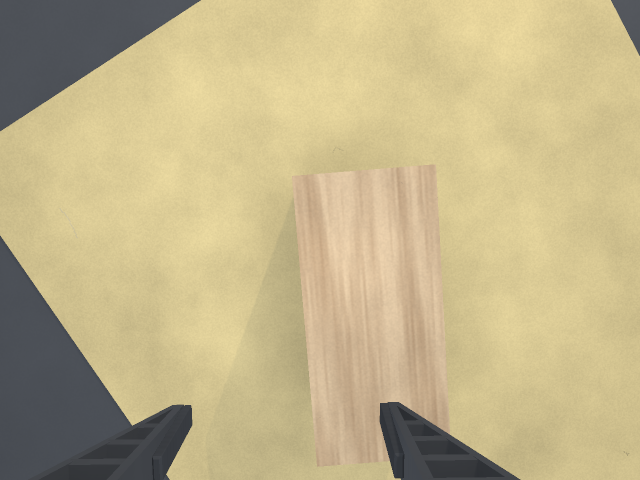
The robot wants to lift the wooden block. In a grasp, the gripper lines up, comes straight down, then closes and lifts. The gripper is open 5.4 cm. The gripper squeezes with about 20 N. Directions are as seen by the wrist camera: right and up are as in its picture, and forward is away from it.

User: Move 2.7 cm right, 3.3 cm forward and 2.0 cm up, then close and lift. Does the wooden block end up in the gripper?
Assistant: Yes
